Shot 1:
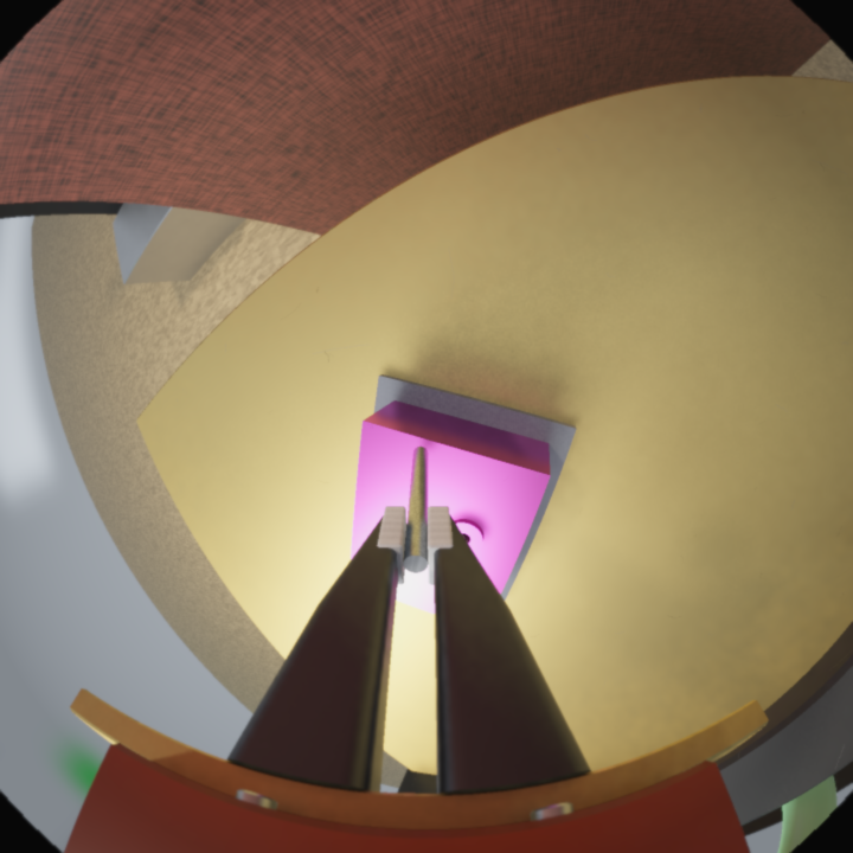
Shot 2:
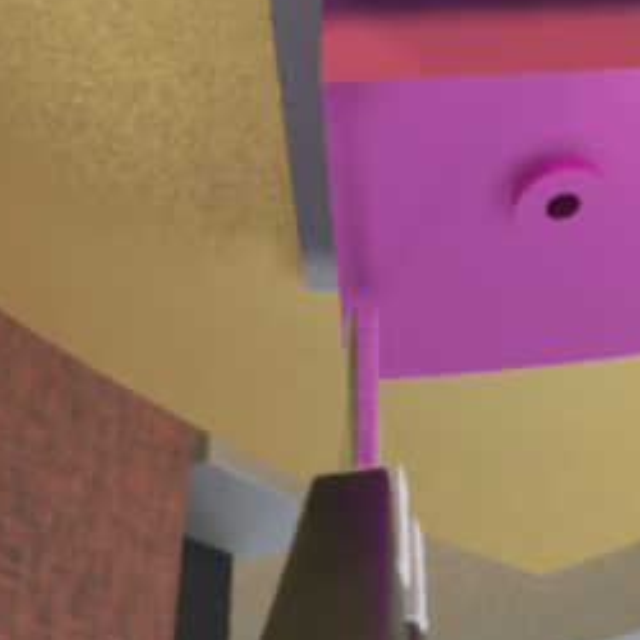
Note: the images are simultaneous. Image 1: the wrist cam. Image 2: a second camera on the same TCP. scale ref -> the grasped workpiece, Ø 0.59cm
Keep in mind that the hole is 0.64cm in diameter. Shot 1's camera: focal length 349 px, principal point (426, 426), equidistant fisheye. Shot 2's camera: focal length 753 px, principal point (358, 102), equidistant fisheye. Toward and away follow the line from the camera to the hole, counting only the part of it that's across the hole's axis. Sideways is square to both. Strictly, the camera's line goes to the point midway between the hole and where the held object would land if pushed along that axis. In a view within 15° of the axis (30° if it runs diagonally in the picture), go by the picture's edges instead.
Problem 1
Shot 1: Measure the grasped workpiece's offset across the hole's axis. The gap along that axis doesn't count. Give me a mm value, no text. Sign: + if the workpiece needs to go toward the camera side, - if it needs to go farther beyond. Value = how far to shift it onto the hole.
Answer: -28.9
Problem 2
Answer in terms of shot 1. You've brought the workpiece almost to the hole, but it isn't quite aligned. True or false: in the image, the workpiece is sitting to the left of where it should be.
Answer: True
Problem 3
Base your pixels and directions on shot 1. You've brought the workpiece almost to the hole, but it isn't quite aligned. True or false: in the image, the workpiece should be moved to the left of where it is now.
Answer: False
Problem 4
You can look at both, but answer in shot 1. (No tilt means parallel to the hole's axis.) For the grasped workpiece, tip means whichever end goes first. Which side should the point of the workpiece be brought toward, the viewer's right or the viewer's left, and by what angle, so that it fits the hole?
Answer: The viewer's right, 16.5°
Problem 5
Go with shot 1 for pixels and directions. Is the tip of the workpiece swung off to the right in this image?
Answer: No.
